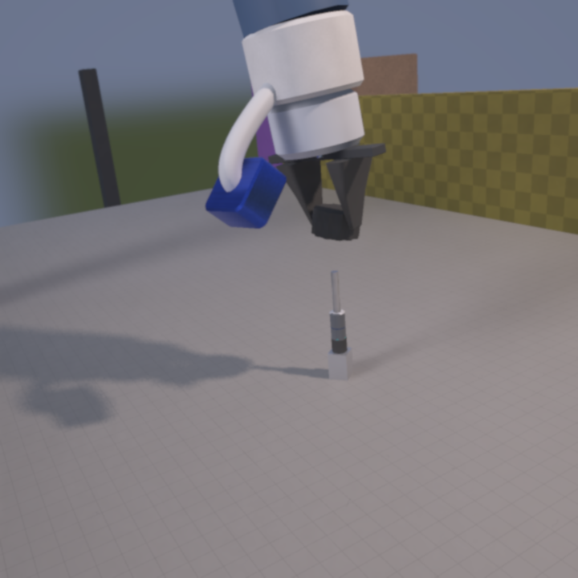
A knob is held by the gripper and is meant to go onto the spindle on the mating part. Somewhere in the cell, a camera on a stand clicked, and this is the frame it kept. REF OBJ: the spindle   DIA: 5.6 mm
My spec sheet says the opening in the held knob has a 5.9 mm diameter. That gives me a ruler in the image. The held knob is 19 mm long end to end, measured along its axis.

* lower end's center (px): [335, 234]
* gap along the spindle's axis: 29.6 mm

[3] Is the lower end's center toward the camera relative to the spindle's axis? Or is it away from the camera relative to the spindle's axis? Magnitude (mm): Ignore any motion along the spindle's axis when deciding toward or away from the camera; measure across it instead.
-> Can't tell exactly from this view: probably between 12.0 mm toward and 1.0 mm toward. I'd look again from closer, or from another side.
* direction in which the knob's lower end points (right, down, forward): [-0.08, 0.94, 0.34]
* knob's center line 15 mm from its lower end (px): [337, 214]
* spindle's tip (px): [334, 271]

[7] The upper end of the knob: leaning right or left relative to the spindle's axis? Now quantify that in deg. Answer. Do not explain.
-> right, 9 degrees

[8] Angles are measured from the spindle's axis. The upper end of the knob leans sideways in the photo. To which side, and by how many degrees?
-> Right, 9°
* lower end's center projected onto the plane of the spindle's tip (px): [337, 273]
